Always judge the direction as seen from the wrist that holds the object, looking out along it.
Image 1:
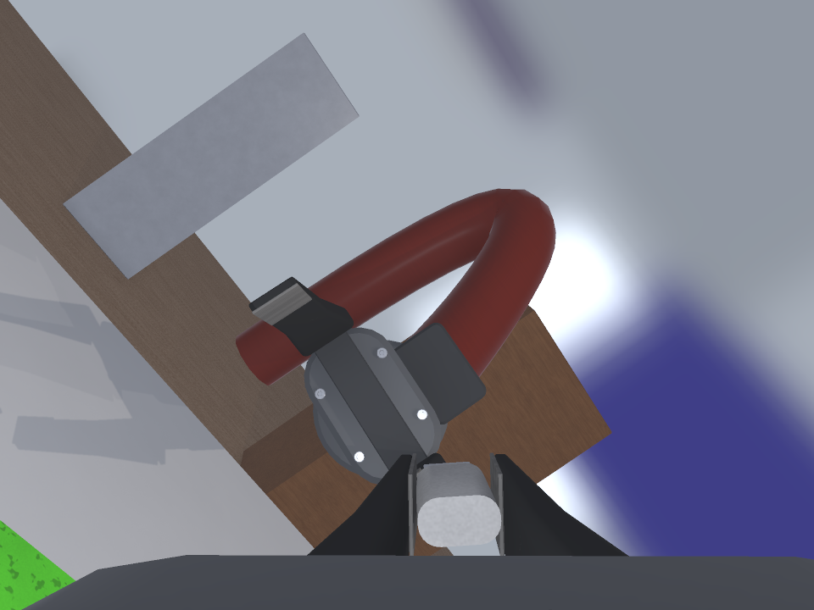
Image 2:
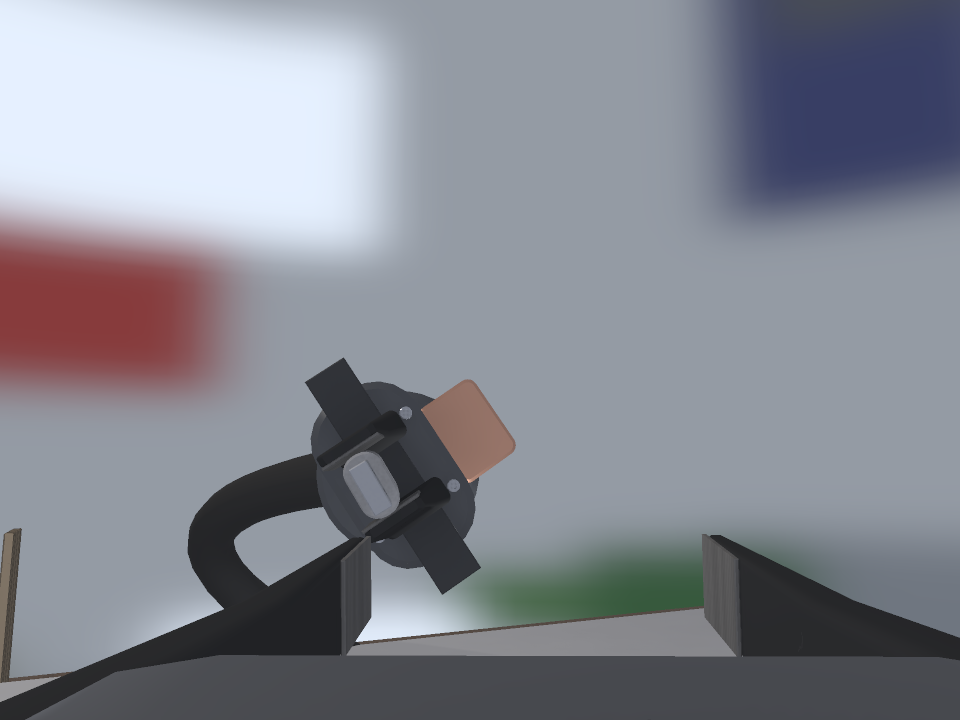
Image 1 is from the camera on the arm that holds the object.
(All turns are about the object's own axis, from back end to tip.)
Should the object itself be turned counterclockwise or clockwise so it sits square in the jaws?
Clockwise
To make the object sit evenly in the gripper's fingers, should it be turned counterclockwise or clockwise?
Clockwise
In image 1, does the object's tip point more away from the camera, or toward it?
Away
